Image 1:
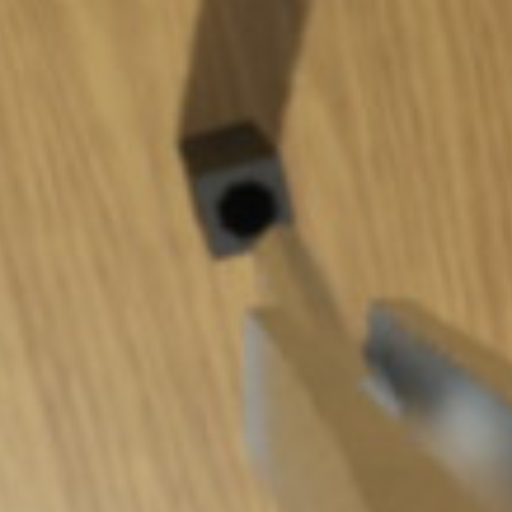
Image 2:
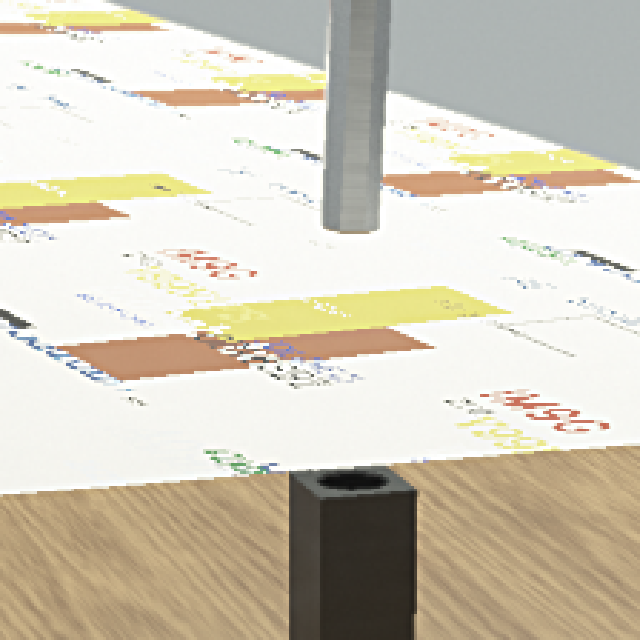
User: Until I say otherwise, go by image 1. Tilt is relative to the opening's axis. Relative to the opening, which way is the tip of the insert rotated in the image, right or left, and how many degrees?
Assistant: Right, 2.5 degrees
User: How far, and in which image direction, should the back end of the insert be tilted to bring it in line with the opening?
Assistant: 2.5° to the right
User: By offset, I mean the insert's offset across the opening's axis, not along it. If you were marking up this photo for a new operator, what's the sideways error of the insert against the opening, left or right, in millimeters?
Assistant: Right, 0.8 mm
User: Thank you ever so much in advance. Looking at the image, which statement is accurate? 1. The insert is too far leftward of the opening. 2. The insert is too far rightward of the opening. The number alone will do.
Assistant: 2
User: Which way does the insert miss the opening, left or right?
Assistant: right
